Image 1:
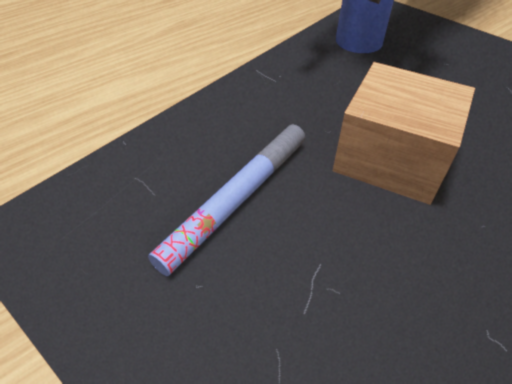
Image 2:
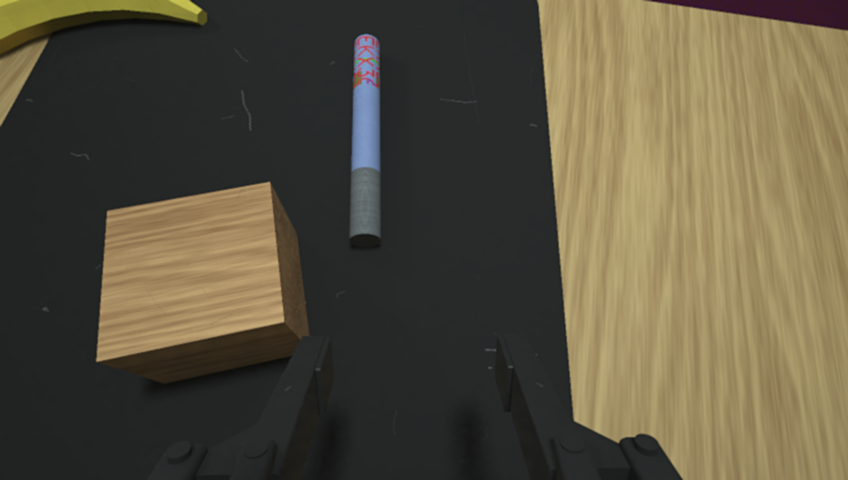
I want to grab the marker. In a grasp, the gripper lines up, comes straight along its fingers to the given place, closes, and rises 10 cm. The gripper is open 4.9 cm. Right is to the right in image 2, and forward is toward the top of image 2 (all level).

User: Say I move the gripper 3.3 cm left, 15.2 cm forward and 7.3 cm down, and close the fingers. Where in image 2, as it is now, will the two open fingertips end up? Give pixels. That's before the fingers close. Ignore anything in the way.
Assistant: (318, 118) and (402, 118)

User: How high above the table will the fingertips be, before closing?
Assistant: 1.1 cm

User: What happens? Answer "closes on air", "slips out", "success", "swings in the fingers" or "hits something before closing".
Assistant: success
